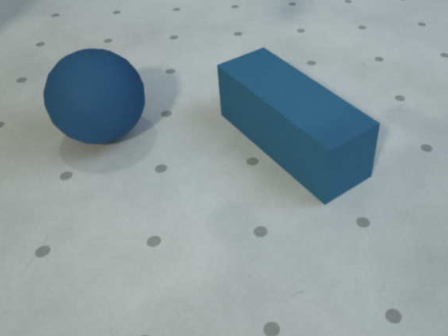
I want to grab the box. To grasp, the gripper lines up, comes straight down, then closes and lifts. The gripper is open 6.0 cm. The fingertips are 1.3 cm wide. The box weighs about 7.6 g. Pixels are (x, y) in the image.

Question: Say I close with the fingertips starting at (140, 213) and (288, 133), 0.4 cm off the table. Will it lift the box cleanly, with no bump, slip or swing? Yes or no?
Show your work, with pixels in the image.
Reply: Way in: a finger hits the box at (295, 93).
Answer: No
